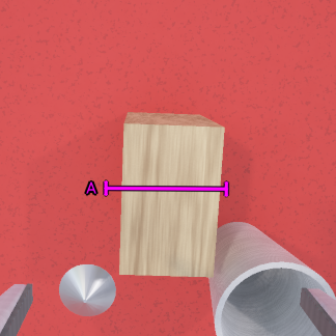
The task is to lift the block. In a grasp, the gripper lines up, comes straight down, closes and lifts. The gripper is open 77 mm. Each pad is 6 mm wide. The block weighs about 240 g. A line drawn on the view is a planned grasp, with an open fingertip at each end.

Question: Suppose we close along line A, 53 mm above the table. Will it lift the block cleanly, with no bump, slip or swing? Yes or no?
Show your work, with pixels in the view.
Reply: Open fingertips: [105, 188] and [226, 188]
Way in: clear.
The fingers overlap it by 28 mm from their tips.
Width at the pads: 55 mm
Once gripped, the pads press on it head-on.
Weight: about 240 g
Center of mass: [165, 184], 1 mm horizontally from the middle of where it's gripped
The pads can hold that.
Answer: Yes
